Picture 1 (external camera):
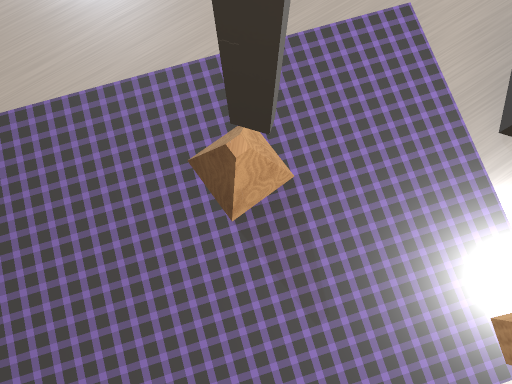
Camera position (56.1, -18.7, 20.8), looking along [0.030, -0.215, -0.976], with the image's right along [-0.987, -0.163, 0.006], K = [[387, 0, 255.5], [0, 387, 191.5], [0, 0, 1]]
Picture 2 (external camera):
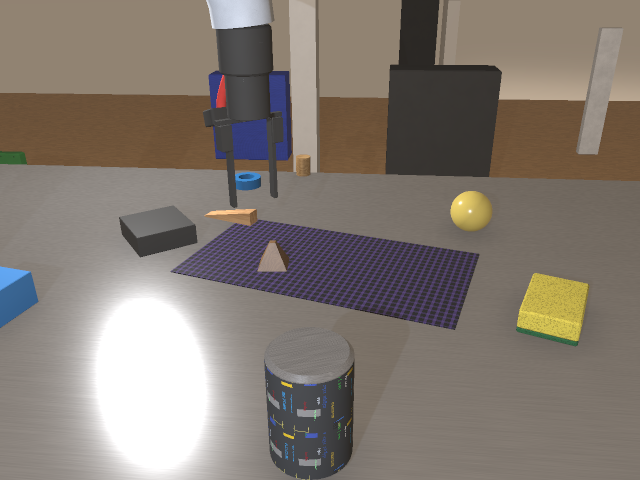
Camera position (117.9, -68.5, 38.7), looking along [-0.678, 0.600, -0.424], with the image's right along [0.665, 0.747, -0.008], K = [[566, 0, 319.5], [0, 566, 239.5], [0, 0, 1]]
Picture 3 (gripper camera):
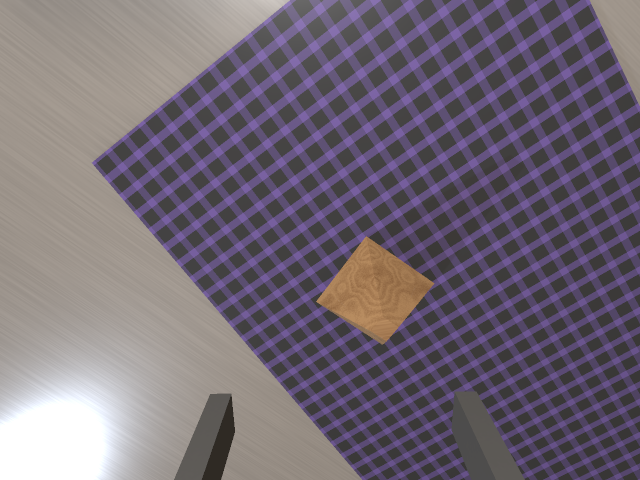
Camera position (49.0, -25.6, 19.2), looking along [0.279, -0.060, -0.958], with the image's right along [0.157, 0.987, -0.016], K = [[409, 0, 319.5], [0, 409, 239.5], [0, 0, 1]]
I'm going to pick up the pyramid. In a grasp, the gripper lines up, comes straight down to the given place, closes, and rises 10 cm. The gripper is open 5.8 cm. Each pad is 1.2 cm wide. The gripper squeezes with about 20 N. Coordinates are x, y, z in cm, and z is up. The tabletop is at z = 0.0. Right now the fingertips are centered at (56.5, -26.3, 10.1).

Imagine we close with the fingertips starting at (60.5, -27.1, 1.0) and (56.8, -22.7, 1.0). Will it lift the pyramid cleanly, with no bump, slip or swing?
Yes
